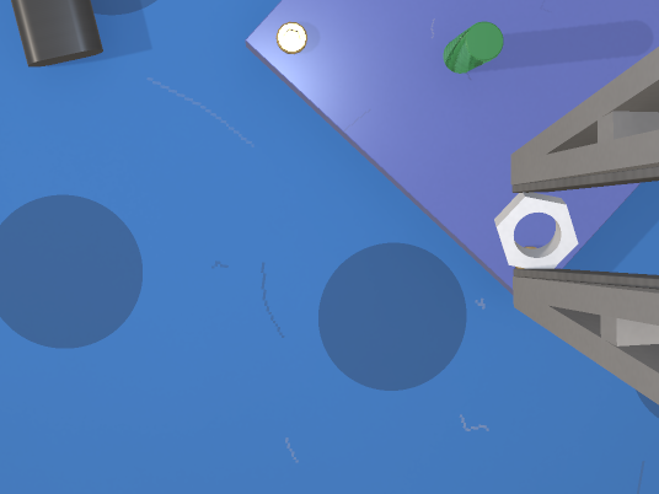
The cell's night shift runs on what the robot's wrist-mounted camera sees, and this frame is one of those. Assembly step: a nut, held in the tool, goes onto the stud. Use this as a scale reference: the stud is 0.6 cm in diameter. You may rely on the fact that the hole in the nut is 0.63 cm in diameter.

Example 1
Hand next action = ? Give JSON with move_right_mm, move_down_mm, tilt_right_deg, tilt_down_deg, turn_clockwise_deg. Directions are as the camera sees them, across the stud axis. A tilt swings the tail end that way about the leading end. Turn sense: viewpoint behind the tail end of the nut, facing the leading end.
{"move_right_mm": -4.4, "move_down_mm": -27.2, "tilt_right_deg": 9, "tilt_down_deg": -9, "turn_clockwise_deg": 0}

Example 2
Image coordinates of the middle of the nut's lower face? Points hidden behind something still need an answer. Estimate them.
x=533, y=226

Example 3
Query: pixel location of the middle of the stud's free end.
x=484, y=40

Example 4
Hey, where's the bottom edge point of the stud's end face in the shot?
x=484, y=60

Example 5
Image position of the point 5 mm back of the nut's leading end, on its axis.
x=537, y=235

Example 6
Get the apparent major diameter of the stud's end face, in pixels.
39

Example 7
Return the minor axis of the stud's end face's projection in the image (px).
38

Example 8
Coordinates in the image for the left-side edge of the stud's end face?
x=465, y=40

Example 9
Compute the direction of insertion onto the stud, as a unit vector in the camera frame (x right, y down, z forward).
[-0.08, -0.07, 0.99]

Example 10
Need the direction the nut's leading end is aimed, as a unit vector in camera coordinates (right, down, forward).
[0.08, -0.23, 0.97]

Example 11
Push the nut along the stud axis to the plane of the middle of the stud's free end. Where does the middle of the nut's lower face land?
x=511, y=222
